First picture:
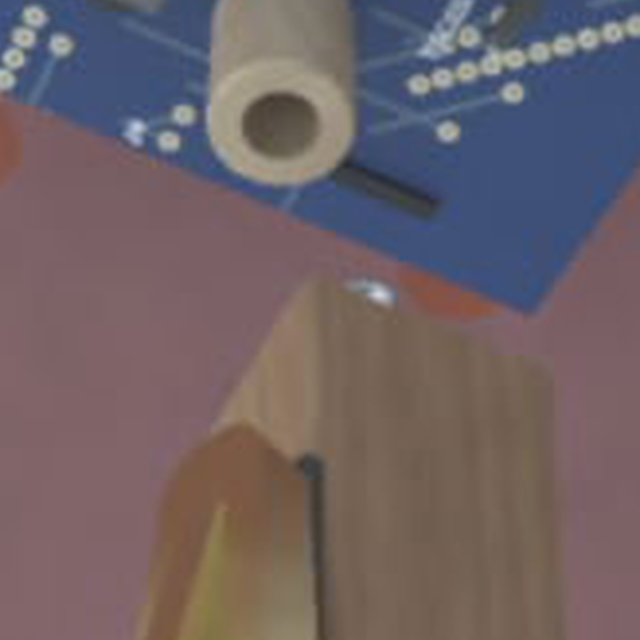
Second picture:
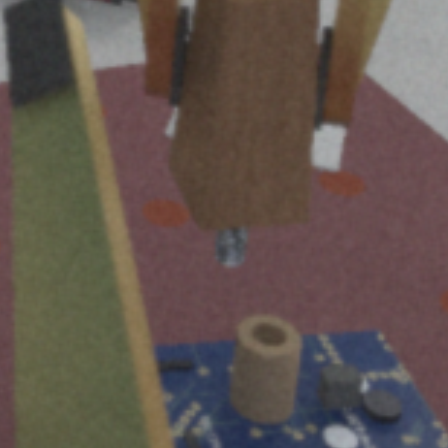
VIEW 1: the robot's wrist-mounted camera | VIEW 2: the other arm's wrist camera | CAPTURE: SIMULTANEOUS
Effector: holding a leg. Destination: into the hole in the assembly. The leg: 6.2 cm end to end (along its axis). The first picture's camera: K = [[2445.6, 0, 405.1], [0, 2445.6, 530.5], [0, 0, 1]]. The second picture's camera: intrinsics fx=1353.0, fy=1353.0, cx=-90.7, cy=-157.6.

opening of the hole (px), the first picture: [281, 126]
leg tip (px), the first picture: [362, 308]
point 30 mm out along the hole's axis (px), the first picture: [276, 341]
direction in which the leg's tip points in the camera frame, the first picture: [-0.05, -0.66, 0.75]
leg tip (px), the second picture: [229, 257]
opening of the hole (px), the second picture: [269, 334]
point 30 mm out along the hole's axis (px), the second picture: [284, 207]
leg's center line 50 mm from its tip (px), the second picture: [253, 35]
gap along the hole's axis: 17 mm
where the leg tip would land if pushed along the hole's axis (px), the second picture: [221, 329]
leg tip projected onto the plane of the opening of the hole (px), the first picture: [359, 188]
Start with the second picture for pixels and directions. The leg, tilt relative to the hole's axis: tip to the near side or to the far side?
far side
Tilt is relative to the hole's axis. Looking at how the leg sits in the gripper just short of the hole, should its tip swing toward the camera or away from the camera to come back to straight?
Its tip should swing 2° toward the camera.
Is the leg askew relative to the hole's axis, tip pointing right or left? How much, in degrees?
0°
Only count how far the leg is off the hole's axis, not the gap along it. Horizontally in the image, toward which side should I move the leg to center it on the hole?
The right.
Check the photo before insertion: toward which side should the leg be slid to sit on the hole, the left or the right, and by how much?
The right, 9 mm
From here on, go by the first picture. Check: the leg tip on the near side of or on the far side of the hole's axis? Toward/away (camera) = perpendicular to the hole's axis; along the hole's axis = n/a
far side
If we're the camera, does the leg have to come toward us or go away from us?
toward us
